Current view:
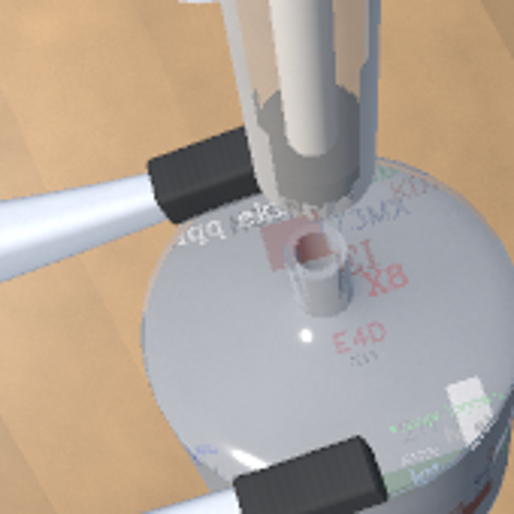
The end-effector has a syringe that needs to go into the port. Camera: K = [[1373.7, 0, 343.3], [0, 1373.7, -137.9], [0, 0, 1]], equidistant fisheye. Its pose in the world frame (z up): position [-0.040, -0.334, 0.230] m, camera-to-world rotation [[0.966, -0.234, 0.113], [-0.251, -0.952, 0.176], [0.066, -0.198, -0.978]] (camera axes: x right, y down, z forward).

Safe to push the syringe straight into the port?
Not yet. Swing the syringe's tail end 9° farther from the camera, pivoting on its tip. Move the syringe 1.6 mm left and 2.2 mm farther from the camera. Then slide it straight in.

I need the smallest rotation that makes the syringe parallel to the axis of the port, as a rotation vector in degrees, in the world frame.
[-9, -1, 1]

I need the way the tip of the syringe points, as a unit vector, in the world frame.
[-0.02, -0.37, -0.93]

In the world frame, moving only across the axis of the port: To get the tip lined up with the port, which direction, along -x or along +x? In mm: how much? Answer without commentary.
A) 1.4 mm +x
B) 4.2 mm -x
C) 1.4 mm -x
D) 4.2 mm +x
C

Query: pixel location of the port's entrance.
[315, 251]

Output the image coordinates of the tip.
[318, 205]

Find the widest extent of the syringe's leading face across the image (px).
32 px

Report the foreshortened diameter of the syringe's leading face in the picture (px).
30 px

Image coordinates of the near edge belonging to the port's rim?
[319, 270]

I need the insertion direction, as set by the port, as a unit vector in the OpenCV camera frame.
[0.07, 0.66, 0.75]

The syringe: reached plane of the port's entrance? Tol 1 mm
no

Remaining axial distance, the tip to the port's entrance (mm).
17.4 mm
